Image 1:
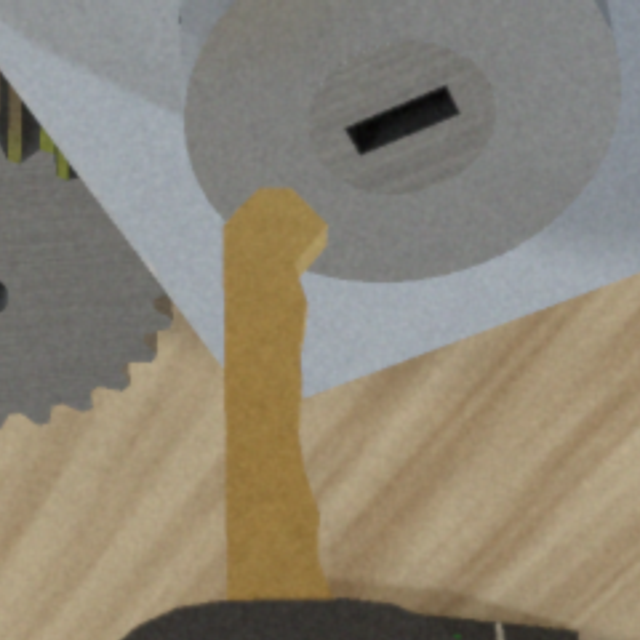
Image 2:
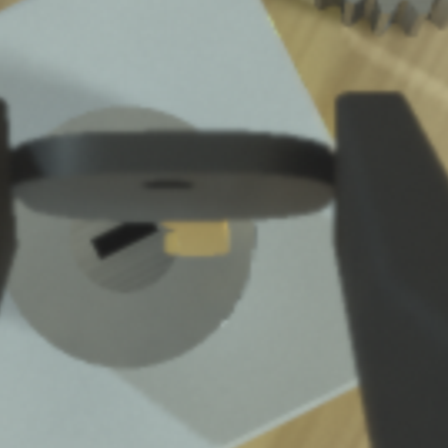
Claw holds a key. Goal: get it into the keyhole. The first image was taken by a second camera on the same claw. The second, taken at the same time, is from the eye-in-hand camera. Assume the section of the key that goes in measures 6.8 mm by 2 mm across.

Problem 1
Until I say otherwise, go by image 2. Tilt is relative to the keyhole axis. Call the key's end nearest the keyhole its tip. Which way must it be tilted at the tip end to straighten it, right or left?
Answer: right
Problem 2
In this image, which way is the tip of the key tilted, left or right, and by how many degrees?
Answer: Left, 2 degrees
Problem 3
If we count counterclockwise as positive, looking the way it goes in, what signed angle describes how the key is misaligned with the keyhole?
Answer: -26°
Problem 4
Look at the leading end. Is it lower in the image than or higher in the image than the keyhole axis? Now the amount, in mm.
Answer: lower, 1.2 mm
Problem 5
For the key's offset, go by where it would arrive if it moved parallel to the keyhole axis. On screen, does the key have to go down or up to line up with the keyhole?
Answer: Up
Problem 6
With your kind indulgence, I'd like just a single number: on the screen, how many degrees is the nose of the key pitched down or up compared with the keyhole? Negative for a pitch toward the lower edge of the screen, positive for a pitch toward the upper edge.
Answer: -7°
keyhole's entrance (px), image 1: (402, 120)
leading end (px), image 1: (274, 198)
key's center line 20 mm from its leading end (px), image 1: (281, 458)
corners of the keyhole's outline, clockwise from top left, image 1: (343, 127), (446, 83), (461, 113), (360, 155)
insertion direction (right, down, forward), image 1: [-0.05, -0.86, 0.51]
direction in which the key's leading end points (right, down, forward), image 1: [-0.02, -0.91, 0.40]
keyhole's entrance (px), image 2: (124, 235)
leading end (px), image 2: (198, 246)
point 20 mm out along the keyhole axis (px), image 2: (99, 234)
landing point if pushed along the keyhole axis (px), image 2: (203, 246)
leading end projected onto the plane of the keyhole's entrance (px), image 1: (268, 109)
